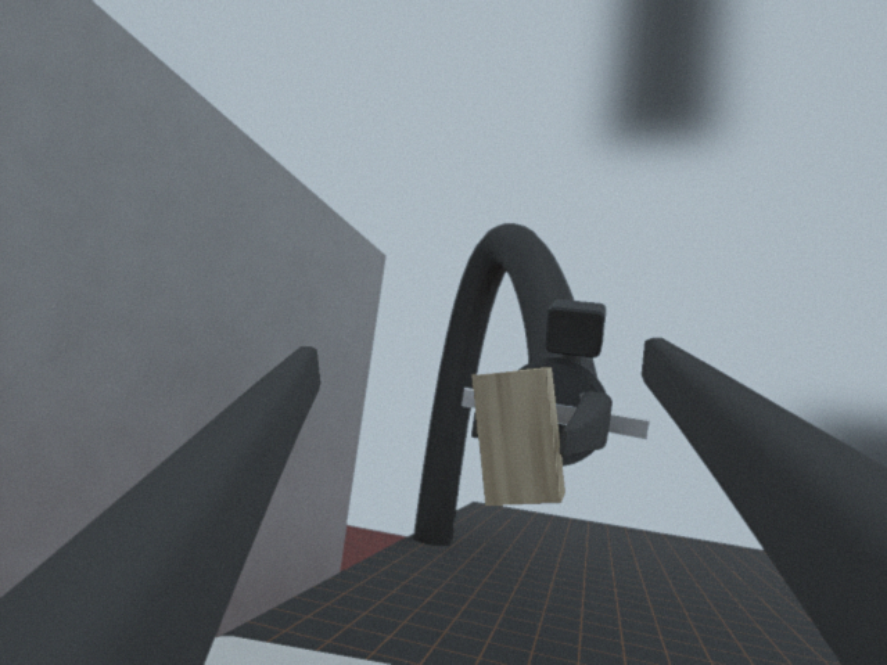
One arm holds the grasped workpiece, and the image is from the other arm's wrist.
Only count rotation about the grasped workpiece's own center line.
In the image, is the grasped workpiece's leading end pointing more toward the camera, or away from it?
Toward
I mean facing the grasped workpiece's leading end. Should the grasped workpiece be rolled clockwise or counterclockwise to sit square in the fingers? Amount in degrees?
14.8° clockwise
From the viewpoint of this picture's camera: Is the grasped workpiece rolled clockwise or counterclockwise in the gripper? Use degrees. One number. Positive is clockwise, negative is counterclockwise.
-14.8
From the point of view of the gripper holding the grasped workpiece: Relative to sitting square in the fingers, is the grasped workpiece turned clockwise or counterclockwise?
Clockwise
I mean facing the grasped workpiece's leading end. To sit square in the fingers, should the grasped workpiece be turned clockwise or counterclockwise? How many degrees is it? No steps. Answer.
14.8° clockwise
